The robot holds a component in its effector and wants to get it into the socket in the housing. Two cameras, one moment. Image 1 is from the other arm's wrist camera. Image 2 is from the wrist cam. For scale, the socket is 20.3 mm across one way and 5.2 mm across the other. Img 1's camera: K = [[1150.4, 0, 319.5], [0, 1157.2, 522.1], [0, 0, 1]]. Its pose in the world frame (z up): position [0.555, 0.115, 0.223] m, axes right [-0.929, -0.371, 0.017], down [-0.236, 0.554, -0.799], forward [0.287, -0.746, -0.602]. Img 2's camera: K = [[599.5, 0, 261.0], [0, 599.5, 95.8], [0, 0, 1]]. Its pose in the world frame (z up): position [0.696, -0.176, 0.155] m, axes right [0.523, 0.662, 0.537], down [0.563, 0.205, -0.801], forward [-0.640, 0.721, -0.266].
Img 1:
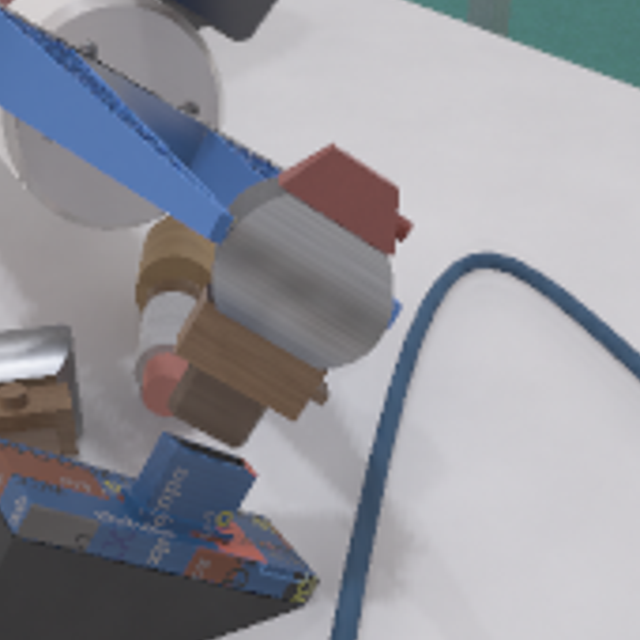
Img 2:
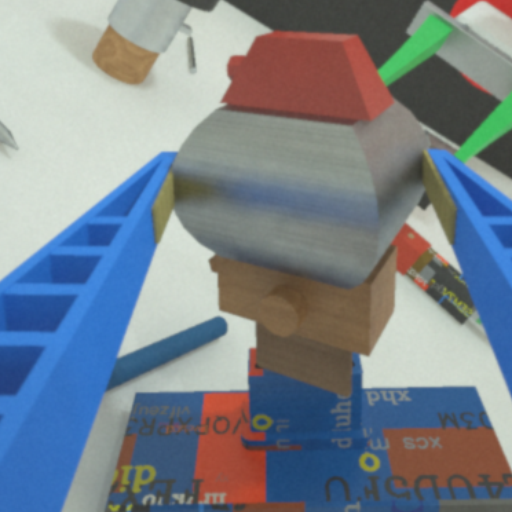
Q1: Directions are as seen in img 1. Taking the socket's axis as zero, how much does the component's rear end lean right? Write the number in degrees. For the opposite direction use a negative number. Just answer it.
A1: 2
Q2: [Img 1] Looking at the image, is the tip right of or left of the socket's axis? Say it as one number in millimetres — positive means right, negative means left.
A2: -4.0
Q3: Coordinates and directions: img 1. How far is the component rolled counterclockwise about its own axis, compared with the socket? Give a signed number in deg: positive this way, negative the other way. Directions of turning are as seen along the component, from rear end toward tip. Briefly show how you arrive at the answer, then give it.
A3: Across its tip, its midline runs from (168, 409) to (239, 448)
Matched to the socket, that would run from (171, 418) to (235, 439)
So it's rolled about 28° clockwise
So: -28
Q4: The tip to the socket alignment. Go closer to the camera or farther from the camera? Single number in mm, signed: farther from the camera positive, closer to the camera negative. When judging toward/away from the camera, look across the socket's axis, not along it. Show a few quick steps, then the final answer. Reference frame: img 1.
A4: Img 1: tip at (204, 429), socket at (212, 452)
Img 2: tip at (306, 374), socket at (304, 358)
Let g be the gap along the axis, d the offset away from img 1's camera, and s the offset to the right in img 1
s ≈ -4.0 mm
In img 1 it looks 3.6 mm out along the axis: 0.96 g + 0.27 d = 3.6
In img 2 it looks -2.8 mm out along the axis: 0.75 g - 0.55 d + 0.37 s = -2.8
Solving: g = 2.2 mm, d = 5.4 mm
So: -5.4
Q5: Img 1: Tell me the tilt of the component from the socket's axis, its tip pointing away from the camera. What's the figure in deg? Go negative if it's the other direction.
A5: 4
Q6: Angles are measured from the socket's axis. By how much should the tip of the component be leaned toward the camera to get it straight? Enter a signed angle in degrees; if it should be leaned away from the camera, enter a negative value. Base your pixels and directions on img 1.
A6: 4°
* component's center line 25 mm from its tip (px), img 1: (262, 334)
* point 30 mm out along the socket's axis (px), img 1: (280, 332)
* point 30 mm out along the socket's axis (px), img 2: (302, 229)
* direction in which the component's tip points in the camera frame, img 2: [0.02, 0.97, 0.23]
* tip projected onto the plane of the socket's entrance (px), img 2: (306, 383)
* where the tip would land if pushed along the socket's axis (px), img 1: (199, 438)
